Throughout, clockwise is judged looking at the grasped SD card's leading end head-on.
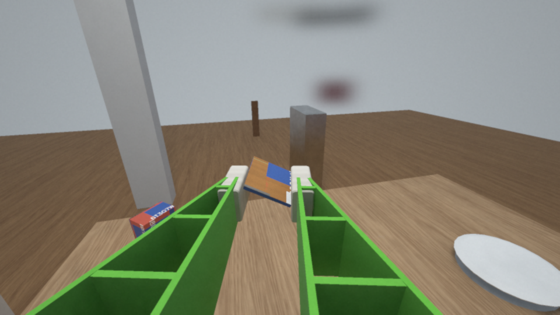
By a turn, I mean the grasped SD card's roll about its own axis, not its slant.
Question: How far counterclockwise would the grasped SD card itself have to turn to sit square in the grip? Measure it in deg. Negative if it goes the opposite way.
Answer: -25

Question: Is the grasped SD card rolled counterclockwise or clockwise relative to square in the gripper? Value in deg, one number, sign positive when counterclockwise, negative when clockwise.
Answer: 25
